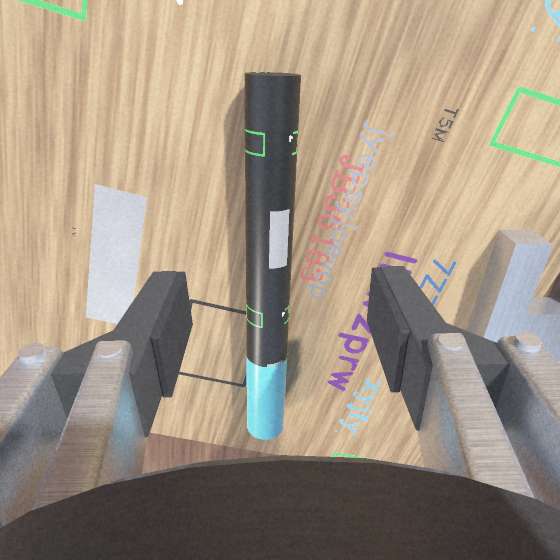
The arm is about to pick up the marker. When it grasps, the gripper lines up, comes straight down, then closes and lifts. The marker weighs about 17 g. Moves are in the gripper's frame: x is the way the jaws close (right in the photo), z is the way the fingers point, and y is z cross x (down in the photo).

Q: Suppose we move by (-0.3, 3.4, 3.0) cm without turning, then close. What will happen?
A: It's held firmly, and lifts cleanly.
